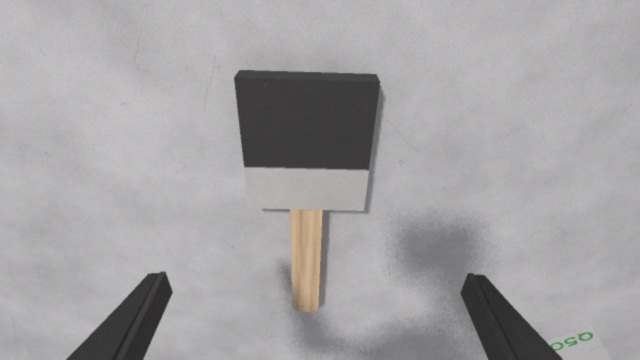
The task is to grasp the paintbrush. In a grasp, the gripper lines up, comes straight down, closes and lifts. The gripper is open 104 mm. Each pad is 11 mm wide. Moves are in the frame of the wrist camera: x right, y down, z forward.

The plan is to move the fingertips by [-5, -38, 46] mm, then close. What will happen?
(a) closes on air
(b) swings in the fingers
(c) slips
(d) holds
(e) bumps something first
a

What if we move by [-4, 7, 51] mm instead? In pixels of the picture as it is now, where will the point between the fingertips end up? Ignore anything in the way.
[310, 263]

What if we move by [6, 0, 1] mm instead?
[333, 281]

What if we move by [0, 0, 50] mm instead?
[317, 251]

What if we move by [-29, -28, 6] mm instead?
[240, 203]

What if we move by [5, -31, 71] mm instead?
[327, 189]

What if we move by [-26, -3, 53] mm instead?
[266, 245]

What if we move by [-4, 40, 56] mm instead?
[310, 325]
